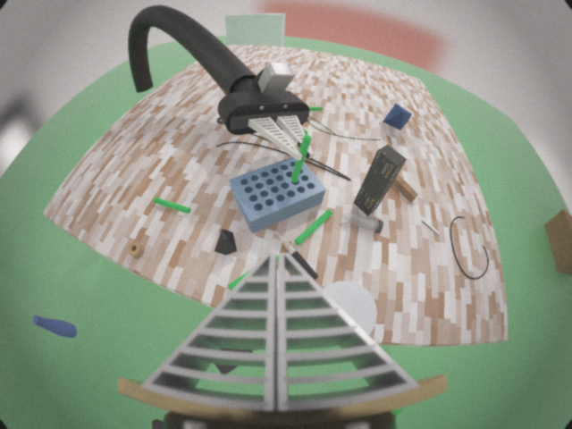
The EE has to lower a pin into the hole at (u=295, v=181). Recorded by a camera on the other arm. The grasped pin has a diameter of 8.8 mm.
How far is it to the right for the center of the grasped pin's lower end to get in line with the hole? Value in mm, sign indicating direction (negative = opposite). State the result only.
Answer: 2.0

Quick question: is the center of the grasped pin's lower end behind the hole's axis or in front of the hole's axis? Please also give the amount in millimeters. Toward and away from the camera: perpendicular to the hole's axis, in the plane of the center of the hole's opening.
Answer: In front, 8.1 mm

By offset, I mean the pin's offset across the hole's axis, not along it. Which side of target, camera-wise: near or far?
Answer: Near.

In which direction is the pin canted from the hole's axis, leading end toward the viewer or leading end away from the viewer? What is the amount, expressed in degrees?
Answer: Toward, 5.2°

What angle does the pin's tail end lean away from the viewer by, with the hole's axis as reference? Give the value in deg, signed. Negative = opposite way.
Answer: 5.2

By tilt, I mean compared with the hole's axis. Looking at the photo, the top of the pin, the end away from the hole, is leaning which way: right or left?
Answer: right

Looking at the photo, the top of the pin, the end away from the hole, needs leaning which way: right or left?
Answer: left

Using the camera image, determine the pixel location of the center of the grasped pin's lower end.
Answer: [293, 180]

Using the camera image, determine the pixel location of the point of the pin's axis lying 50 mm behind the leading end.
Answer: [304, 148]

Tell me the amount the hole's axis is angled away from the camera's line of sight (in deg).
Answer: 42.0°

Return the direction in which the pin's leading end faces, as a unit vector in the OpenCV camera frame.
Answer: [-0.20, 0.60, 0.78]

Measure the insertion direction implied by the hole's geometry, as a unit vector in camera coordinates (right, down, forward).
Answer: [-0.05, 0.55, 0.84]

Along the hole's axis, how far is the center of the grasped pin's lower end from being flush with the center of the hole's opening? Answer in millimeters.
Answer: 10.3 mm

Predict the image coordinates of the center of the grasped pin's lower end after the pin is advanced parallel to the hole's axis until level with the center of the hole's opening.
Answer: [293, 186]
